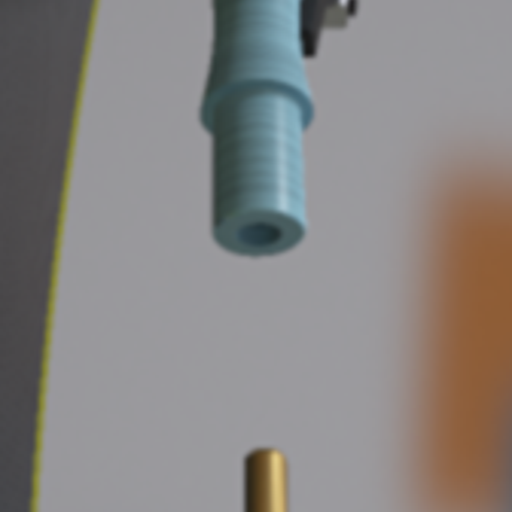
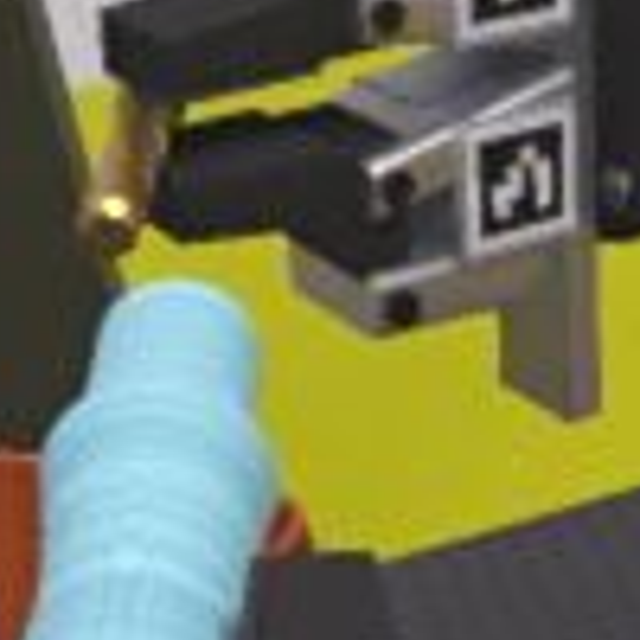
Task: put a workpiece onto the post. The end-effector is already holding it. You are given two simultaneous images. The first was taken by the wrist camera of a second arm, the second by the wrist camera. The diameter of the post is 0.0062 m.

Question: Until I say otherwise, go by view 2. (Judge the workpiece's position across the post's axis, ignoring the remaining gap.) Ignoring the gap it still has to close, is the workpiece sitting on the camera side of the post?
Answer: Yes
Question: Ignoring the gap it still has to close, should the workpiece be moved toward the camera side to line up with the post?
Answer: No
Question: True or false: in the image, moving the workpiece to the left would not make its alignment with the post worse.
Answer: True
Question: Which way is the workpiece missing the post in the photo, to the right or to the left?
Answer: It's missing it to the right.
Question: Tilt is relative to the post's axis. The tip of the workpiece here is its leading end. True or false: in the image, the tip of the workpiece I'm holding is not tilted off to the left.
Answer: False
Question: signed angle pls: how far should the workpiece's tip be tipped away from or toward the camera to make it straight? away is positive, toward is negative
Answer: +2°
